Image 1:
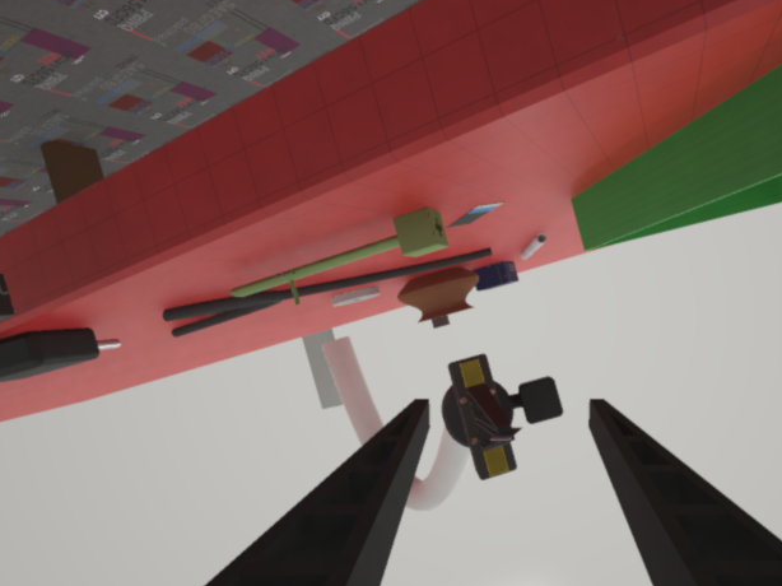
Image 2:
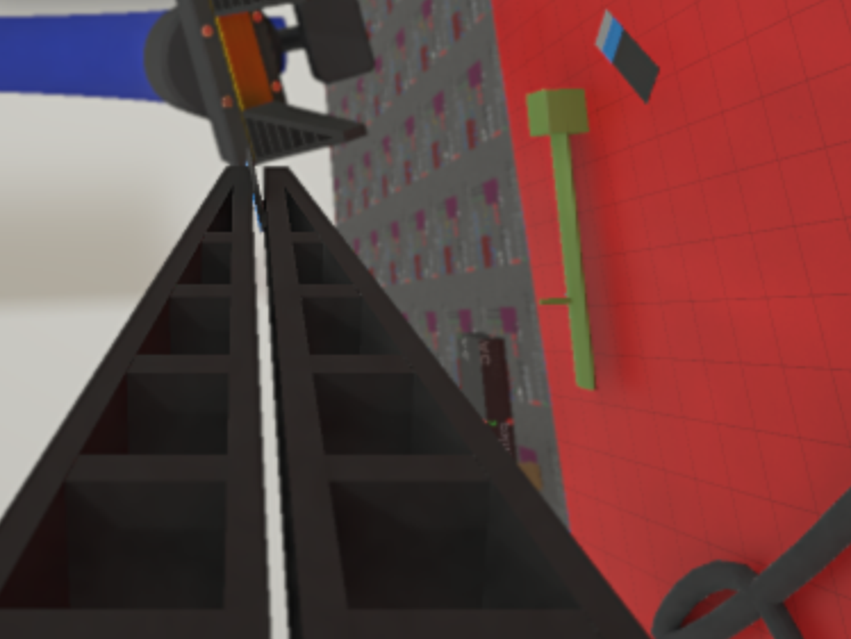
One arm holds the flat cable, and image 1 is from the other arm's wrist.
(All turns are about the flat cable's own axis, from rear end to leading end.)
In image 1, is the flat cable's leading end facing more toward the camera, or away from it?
Toward
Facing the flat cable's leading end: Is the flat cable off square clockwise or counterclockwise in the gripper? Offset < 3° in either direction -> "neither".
Clockwise
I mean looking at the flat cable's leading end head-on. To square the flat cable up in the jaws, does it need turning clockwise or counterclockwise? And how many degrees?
Counterclockwise, 12.2°
